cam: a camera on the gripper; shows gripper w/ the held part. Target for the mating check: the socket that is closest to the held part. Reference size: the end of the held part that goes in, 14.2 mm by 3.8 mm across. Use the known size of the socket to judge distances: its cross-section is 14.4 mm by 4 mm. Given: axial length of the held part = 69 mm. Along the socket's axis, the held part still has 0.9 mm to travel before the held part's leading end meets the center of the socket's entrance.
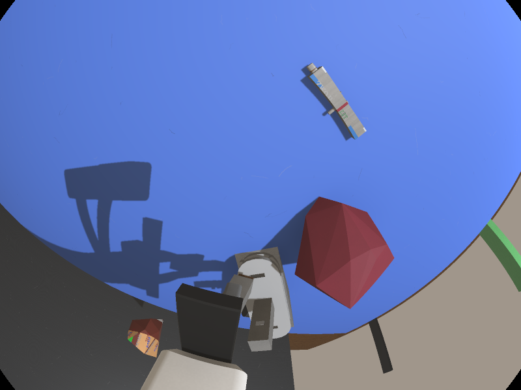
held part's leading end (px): (246, 277)
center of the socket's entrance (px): (257, 276)
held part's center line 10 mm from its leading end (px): (243, 282)
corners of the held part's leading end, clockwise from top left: (239, 273), (253, 277), (252, 280), (238, 276)
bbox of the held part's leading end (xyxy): [238, 273, 253, 280]
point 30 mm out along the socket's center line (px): (253, 293)
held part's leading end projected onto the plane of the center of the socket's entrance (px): (246, 276)

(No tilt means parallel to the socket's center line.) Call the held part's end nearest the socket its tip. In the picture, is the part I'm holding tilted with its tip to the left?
No

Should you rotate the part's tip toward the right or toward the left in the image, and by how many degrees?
Toward the left, 5.7°

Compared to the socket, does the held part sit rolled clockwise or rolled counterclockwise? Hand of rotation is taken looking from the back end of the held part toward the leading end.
clockwise

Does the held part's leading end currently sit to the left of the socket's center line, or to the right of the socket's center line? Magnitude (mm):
left, 9 mm

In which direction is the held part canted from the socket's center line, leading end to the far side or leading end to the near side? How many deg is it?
near side, 2.8°

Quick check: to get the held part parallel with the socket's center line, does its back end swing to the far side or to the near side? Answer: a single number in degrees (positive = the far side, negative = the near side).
-2.8

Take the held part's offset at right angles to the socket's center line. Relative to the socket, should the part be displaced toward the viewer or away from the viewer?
Toward the viewer

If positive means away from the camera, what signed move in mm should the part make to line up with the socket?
-4 mm

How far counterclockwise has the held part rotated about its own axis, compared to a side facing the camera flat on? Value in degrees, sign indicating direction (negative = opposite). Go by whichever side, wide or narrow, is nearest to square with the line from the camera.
14.8
